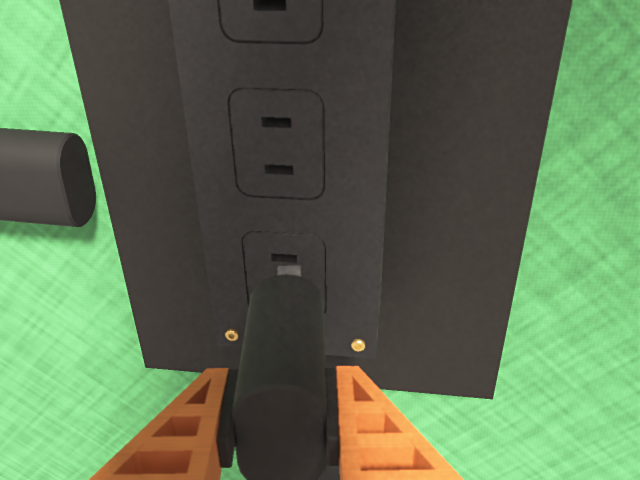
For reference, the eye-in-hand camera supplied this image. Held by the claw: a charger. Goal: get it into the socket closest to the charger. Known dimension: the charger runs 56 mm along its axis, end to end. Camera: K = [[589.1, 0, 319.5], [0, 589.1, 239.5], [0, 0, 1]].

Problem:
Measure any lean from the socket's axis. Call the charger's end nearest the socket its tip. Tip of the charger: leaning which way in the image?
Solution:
Left
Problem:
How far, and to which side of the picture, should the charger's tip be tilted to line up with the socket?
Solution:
8° to the right
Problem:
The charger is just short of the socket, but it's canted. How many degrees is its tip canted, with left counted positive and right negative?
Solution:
+8°
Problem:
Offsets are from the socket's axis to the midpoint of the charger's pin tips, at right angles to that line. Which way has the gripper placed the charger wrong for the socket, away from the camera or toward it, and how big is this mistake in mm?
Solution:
Away from the camera, 1.1 mm.
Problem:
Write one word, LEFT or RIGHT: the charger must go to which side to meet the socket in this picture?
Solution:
LEFT
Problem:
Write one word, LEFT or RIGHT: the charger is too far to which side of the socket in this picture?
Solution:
RIGHT
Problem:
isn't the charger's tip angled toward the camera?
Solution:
no
